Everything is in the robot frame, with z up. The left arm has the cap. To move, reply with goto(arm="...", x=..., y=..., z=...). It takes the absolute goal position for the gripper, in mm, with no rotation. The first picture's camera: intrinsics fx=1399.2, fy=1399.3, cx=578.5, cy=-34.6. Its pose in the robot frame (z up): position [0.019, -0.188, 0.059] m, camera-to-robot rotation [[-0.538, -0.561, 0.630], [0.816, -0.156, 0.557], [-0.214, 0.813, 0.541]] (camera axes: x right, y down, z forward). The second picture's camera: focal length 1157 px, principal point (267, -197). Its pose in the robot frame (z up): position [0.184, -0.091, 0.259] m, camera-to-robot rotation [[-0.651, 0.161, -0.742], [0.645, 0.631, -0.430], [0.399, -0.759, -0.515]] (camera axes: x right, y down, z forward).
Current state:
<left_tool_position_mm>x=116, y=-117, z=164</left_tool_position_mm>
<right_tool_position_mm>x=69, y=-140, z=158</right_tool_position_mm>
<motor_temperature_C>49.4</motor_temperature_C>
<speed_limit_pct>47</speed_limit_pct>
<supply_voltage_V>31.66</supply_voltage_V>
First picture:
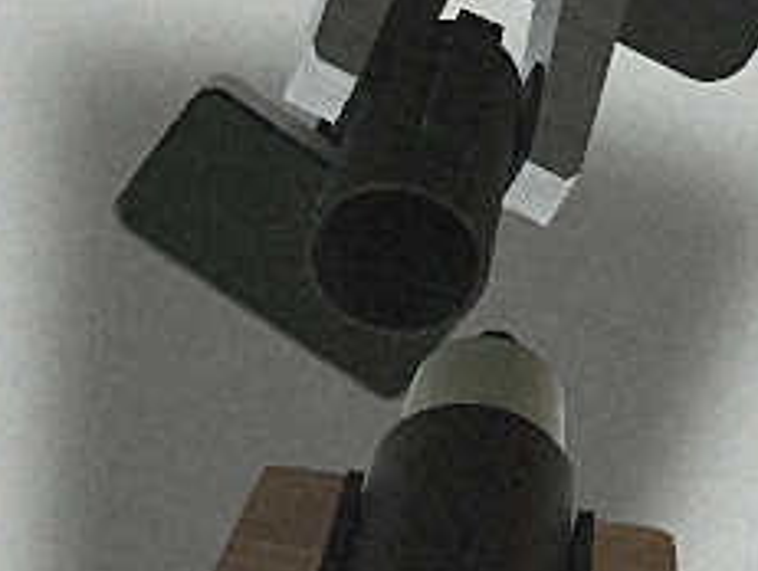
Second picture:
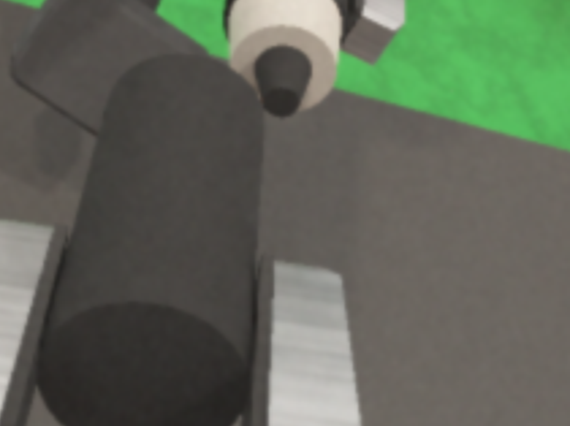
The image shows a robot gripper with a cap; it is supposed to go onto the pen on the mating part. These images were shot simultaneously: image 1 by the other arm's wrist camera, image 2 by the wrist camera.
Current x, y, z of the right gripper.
x=69, y=-140, z=158
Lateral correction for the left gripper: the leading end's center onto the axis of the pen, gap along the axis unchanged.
goto(arm="left", x=109, y=-108, z=165)
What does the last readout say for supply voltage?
31.66 V
